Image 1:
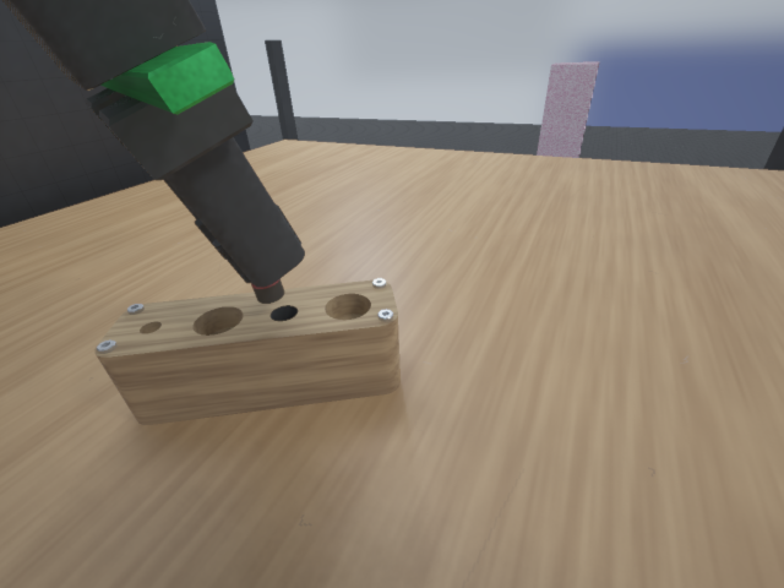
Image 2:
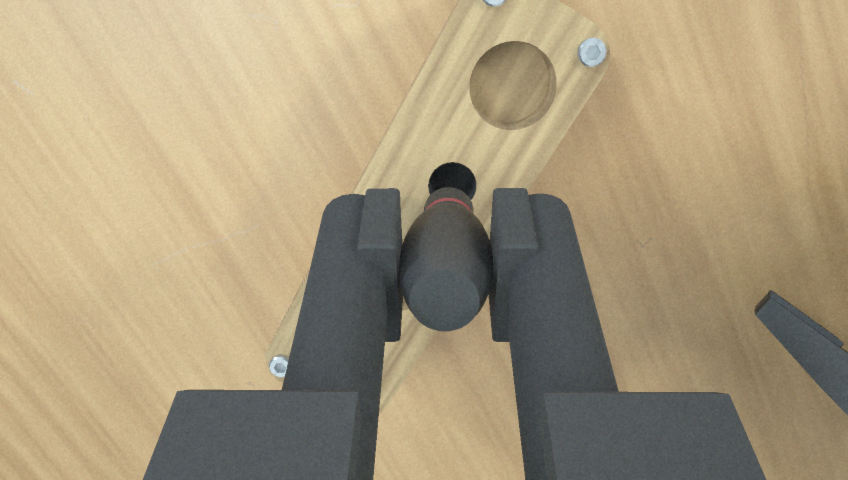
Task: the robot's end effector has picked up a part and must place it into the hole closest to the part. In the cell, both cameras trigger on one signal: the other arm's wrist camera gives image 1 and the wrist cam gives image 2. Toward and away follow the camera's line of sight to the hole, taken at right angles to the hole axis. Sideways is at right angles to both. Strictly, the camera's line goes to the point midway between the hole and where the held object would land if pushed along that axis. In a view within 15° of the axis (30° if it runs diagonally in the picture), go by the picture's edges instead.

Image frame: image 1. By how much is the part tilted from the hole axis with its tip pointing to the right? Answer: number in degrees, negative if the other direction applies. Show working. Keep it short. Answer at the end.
Tip at [271, 296]
10 mm back along its center line: [263, 275]
If it were straight, that would be at [266, 275]
The difference has a component of 2.2 px to the left
At about 2.62 px/mm, that's 2.2 / 2.62 = 0.8 mm
Its rear end leans asin(0.8 / 10) = 5° that way, so its tip points to the right
Answer: 5

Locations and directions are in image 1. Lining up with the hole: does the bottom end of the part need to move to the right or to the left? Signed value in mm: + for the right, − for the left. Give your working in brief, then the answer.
Tip at [271, 296], hole at [284, 313]
Gap along the axis ≈ 9.6 mm
Pushed straight in, it lands at [276, 314]
Its miss has a component of 8.2 px to the left
Scale that way ≈ 2.43 px/mm
Offset = 8.2 / 2.43 = 3.4 mm
Answer: 3.4
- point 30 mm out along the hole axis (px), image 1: [269, 250]
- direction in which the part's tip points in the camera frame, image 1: [0.13, 0.82, 0.56]
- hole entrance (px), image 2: [452, 185]
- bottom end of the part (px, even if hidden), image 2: [448, 209]
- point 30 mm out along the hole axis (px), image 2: [455, 223]
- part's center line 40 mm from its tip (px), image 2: [444, 293]
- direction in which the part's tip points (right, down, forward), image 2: [0.05, -0.41, 0.91]
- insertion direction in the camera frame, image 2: [0.02, -0.33, 0.94]
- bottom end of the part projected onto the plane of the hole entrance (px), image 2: [448, 198]
